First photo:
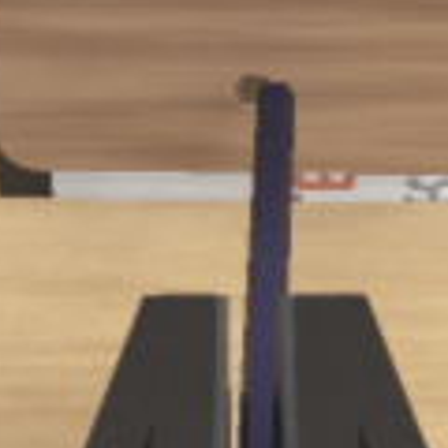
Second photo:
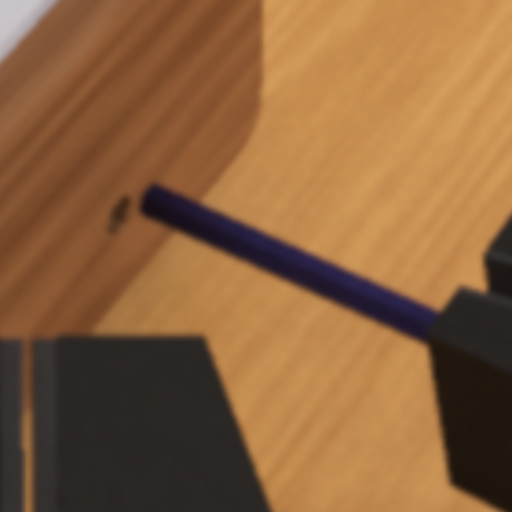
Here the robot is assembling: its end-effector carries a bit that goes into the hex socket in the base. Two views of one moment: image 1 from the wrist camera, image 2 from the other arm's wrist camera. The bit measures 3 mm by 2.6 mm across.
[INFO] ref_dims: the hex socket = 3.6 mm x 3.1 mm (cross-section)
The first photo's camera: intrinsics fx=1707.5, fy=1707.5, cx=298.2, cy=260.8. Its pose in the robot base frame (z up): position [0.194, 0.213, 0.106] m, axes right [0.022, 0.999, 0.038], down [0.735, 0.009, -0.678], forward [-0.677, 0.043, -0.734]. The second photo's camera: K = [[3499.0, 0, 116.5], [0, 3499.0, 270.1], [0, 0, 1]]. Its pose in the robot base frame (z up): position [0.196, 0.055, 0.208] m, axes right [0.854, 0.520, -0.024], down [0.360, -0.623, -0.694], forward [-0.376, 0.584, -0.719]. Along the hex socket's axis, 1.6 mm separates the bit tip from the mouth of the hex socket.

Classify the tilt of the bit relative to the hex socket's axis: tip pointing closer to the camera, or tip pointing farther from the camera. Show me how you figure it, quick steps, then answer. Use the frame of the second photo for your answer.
If it were straight, the bit would be seen about 68° from end-on
It's seen about 66° from end-on
Its tail end leans 68 - 66 = 2° closer to the camera, so its tip points farther from the camera
Final answer: farther
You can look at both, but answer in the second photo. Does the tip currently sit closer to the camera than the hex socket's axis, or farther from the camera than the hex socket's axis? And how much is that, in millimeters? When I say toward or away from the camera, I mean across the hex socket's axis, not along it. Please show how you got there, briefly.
The second photo: tip at (147, 199), hex socket at (119, 216)
The first photo: tip at (276, 93), hex socket at (254, 92)
Let g be the gap along the axis, d the offset away from the second photo's camera, and s the offset downward in the second photo
s ≈ -2.1 mm
In the second photo it looks 1.5 mm out along the axis: 0.92 g + 0.38 d = 1.5
In the first photo it looks 1.7 mm across the axis (right is positive): 0.63 d - 0.78 s = 1.7
Solving: g = 1.6 mm, d = 0.1 mm
Final answer: farther, 0.1 mm
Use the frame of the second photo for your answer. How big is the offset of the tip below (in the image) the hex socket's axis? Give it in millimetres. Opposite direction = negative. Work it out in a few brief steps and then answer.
Tip at (147, 199), hex socket at (119, 216)
Gap along the axis ≈ 1.6 mm
Pushed straight in, it lands at (130, 191)
Its miss has a component of 27.3 px up in the image
Scale that way ≈ 13.0 px/mm
Offset = 27.3 / 13.0 = 2.1 mm
Final answer: -2.1
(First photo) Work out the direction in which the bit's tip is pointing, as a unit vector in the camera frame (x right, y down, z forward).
[0.02, -0.73, 0.68]
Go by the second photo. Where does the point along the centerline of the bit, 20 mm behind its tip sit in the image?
(371, 300)
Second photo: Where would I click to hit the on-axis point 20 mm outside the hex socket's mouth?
(347, 311)
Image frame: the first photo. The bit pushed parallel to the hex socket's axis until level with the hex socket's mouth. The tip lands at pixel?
(276, 79)
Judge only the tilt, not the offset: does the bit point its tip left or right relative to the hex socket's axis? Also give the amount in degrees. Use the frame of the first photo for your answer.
right, 3°
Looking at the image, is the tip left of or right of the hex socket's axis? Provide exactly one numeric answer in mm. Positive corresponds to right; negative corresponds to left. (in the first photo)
1.7
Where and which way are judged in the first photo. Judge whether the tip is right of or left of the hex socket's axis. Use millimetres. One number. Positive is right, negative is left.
1.7
